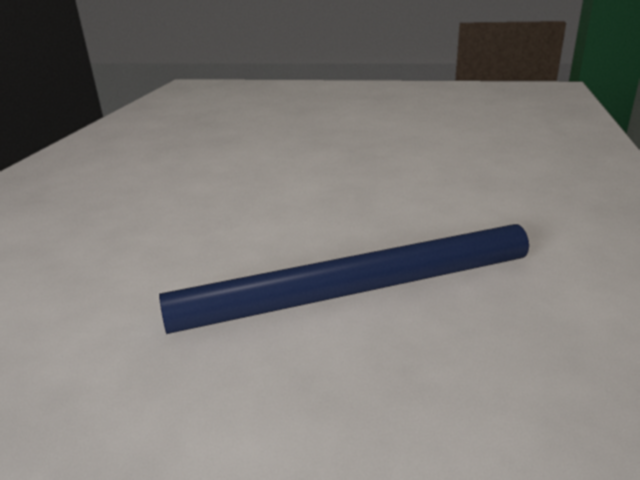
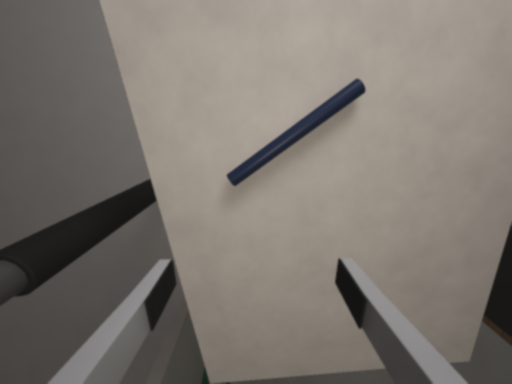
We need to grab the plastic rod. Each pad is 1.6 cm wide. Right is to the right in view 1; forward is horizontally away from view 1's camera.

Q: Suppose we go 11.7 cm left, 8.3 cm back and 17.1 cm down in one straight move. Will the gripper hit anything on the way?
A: No.
